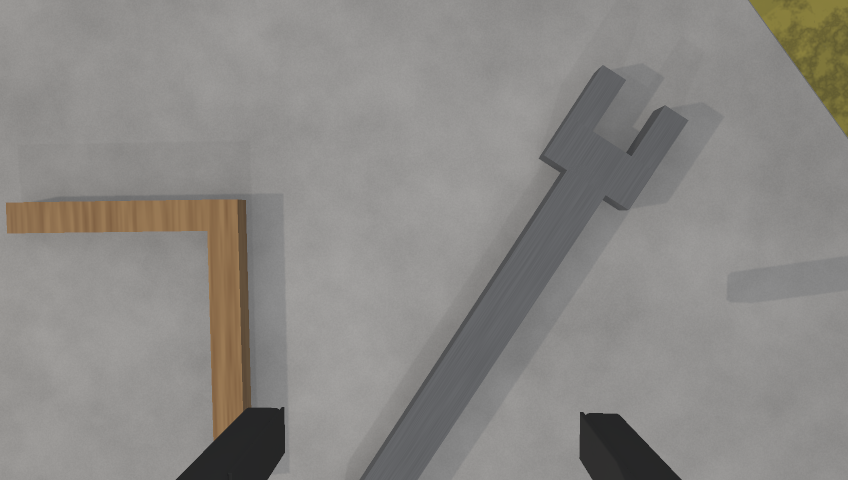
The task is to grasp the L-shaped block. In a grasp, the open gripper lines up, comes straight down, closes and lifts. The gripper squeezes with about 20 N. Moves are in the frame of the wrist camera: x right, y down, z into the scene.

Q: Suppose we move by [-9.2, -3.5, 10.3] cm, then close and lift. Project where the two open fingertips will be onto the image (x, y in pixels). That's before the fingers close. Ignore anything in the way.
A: [156, 282] and [329, 284]

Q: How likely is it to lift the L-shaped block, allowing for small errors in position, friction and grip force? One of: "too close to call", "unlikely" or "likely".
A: likely

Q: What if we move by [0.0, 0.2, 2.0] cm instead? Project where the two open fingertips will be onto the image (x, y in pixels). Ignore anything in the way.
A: [301, 414] and [561, 419]

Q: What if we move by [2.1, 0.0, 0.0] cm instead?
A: [355, 429] and [650, 435]

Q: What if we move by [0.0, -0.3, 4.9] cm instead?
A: [318, 377] and [541, 380]
